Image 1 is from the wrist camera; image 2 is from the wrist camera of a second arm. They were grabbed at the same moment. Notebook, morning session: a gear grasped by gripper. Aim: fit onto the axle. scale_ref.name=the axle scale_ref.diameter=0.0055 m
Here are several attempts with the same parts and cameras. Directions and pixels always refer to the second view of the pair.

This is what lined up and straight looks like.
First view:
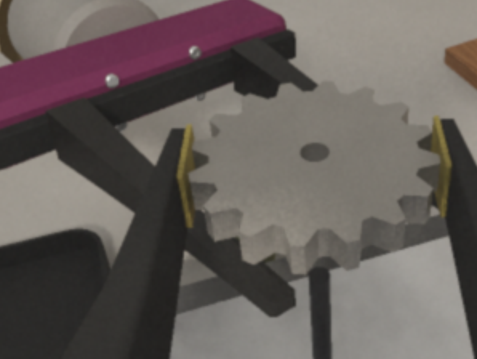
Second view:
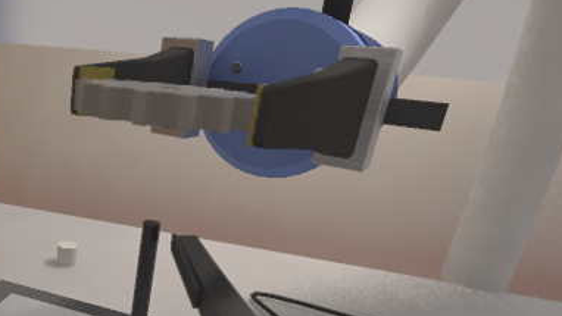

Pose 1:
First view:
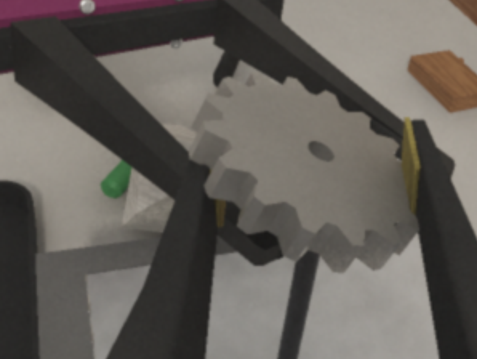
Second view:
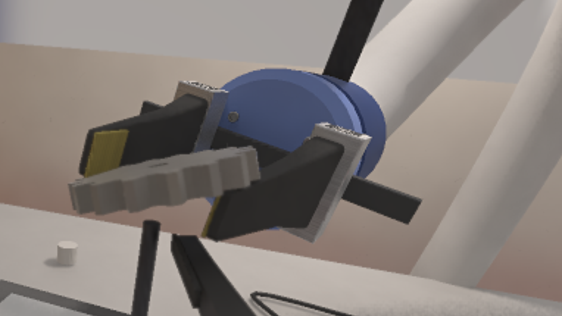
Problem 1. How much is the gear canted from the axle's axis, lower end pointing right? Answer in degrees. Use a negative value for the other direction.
17.8
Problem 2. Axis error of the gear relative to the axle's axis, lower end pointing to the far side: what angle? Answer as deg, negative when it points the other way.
-6.7

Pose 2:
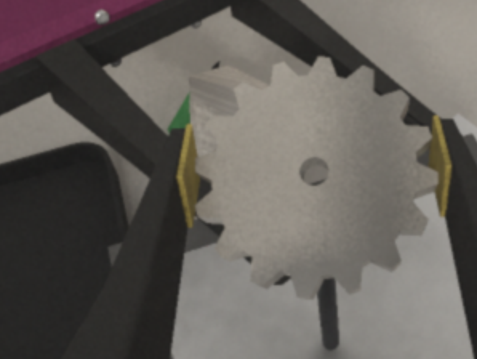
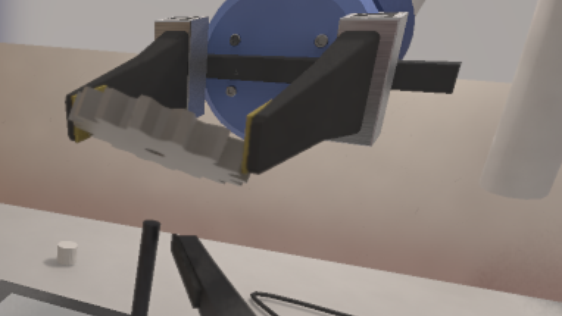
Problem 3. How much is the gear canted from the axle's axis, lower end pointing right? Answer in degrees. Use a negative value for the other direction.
-13.6
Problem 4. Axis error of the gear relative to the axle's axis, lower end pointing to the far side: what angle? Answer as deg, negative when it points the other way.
-18.6

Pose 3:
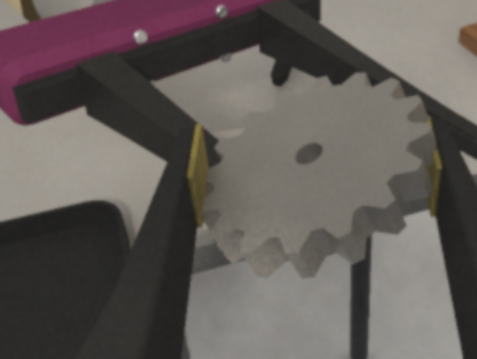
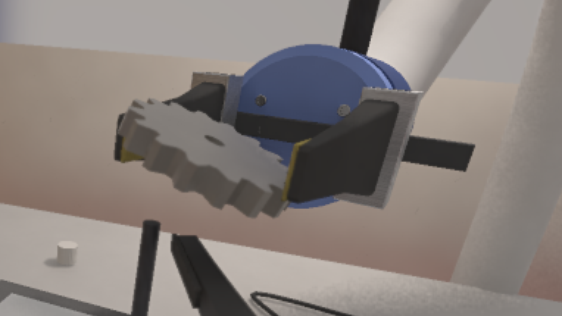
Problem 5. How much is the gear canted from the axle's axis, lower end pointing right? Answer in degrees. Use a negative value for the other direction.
-18.3
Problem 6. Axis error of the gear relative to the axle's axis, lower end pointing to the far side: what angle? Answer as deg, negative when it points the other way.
8.5

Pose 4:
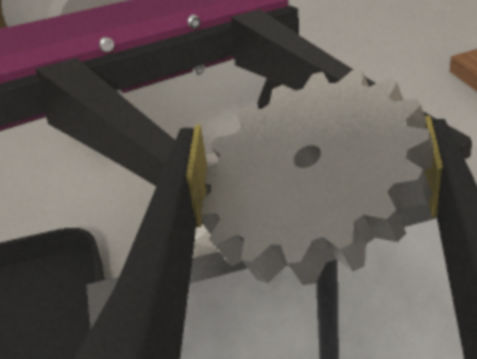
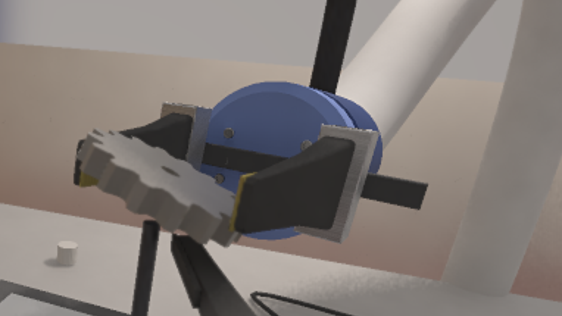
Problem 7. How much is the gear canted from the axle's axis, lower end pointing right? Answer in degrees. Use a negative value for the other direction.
-20.9
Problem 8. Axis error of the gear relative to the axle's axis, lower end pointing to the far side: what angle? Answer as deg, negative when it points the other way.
0.8
